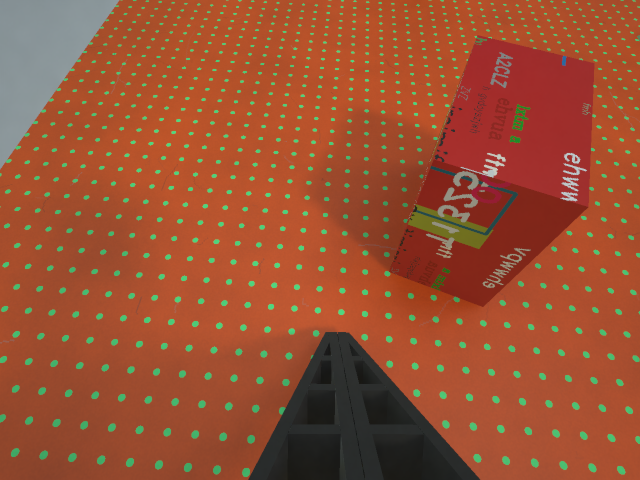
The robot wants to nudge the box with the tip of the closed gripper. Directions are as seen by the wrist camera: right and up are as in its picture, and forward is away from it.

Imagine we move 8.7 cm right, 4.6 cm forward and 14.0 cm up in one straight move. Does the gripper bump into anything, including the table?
Yes.
